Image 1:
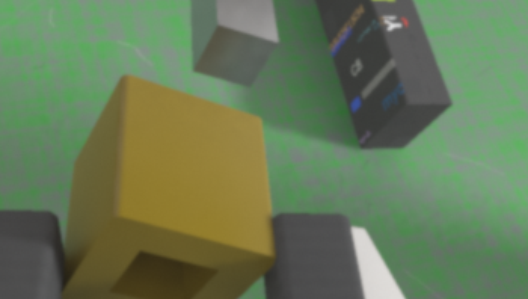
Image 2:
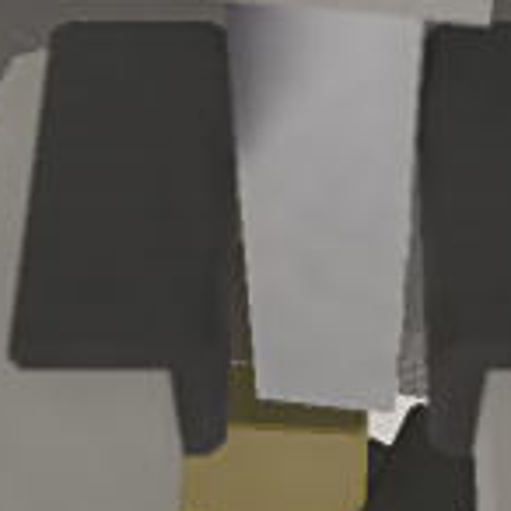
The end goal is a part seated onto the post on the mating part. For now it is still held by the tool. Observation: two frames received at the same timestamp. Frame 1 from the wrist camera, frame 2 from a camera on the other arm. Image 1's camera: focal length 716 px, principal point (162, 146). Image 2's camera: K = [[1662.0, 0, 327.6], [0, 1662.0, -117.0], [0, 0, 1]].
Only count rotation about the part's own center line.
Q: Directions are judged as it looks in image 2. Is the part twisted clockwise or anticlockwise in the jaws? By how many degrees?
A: Anticlockwise, 23.6 degrees
